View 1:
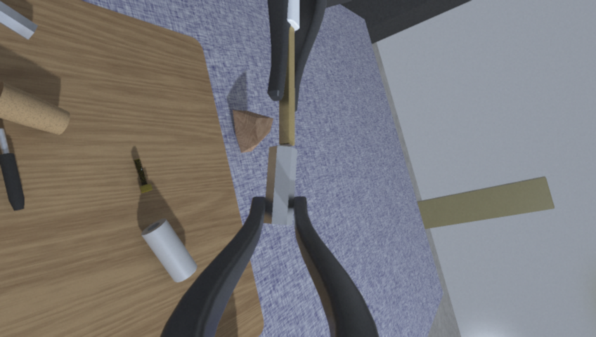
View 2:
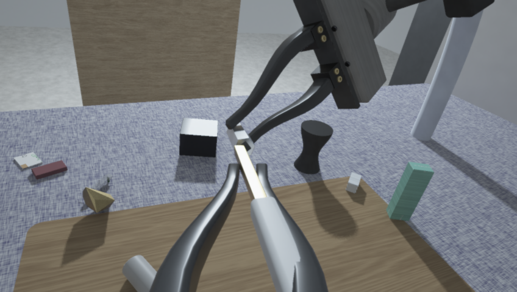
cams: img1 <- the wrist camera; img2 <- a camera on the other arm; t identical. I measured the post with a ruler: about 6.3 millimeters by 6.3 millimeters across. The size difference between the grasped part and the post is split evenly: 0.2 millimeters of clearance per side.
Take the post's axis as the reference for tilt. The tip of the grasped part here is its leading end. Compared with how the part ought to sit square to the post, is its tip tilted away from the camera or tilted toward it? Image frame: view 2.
Toward it

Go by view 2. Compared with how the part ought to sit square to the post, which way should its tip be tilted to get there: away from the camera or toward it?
Away from the camera

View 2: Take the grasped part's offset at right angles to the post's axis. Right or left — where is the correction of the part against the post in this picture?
Left
